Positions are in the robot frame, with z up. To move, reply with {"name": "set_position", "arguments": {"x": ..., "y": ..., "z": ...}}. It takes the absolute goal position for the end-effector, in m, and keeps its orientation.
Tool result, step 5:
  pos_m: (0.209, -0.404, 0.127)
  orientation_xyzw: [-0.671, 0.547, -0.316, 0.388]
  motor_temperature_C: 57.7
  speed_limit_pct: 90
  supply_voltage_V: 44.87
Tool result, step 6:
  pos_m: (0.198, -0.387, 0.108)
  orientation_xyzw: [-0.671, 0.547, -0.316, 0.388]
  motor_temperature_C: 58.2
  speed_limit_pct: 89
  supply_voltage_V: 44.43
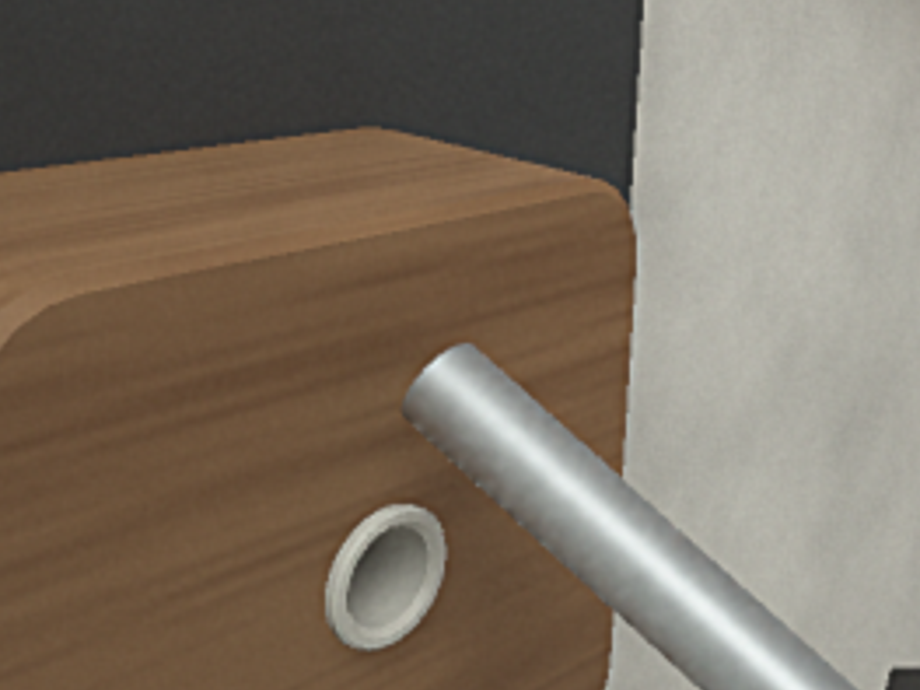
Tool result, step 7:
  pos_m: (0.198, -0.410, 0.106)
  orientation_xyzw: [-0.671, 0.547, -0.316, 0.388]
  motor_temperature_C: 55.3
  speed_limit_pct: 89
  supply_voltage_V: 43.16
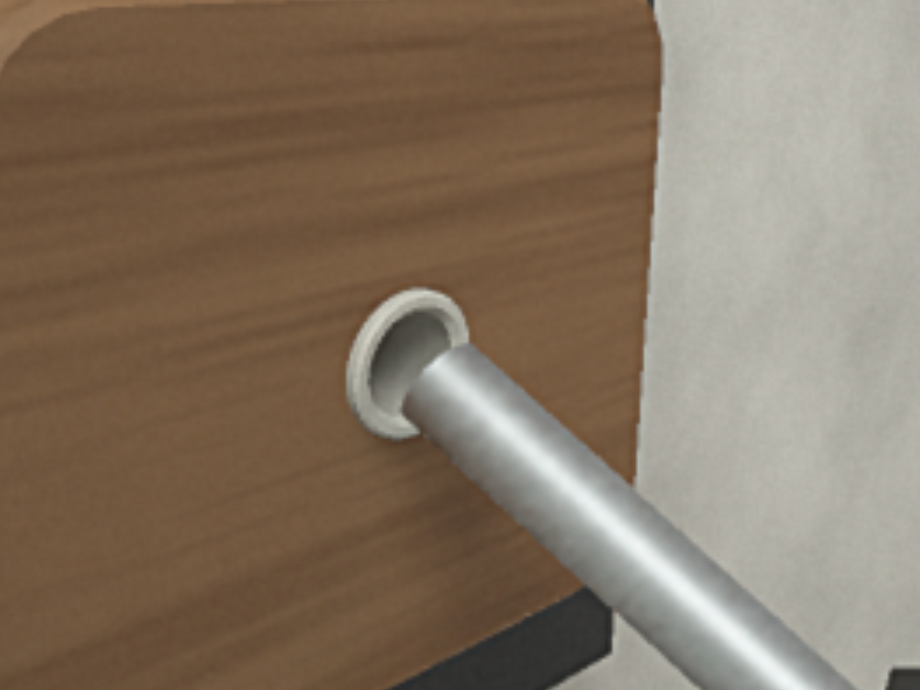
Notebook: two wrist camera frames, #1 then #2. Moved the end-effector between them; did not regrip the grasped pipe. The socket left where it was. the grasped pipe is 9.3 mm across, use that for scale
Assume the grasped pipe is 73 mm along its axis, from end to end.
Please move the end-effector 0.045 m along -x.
{"name": "set_position", "arguments": {"x": 0.153, "y": -0.410, "z": 0.106}}
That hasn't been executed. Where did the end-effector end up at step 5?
(0.209, -0.404, 0.127)
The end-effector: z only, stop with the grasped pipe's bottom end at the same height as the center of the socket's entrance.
{"name": "set_position", "arguments": {"x": 0.198, "y": -0.410, "z": 0.102}}
